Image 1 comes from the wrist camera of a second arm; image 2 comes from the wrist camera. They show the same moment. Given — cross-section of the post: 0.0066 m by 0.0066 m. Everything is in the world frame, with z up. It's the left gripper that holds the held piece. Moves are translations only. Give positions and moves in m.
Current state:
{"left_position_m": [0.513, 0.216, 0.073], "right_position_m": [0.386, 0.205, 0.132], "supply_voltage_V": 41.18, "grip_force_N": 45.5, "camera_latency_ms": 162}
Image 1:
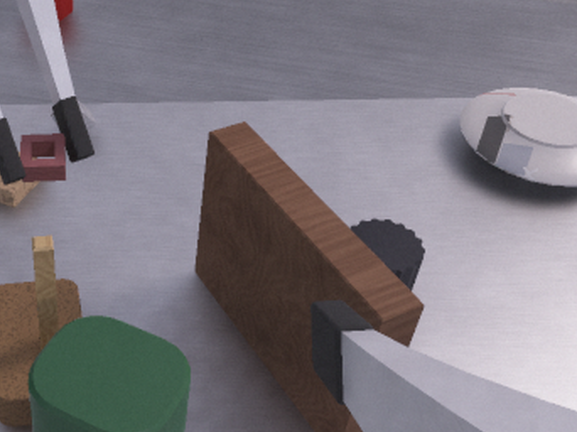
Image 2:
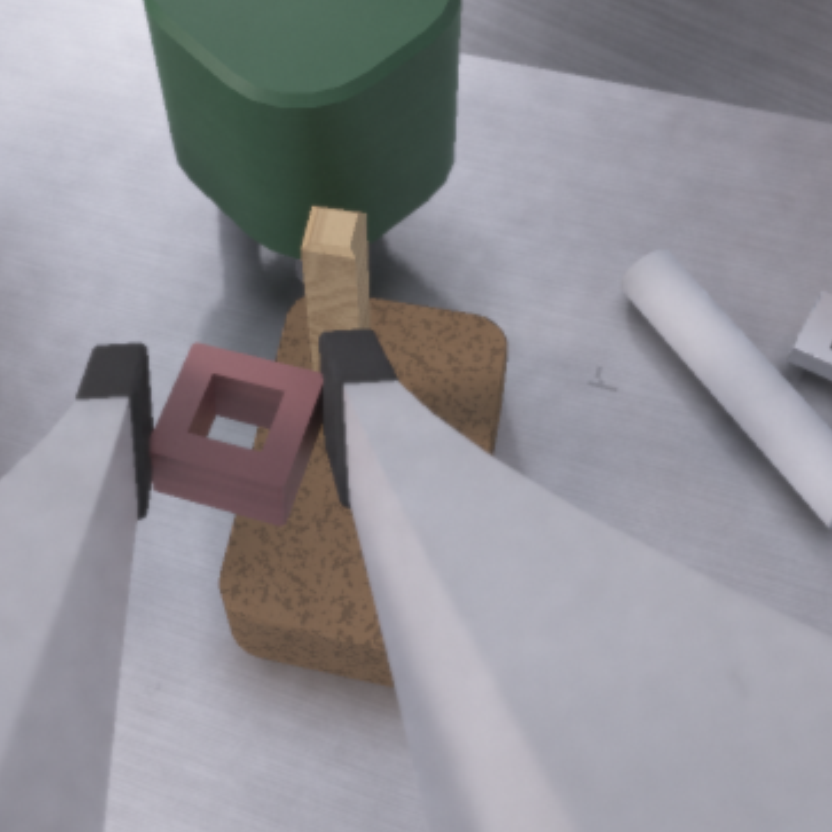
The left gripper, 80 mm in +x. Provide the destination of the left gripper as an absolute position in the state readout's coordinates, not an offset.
[0.593, 0.216, 0.073]

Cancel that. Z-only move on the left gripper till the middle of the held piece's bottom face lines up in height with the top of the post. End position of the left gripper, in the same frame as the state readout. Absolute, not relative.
[0.513, 0.216, 0.069]
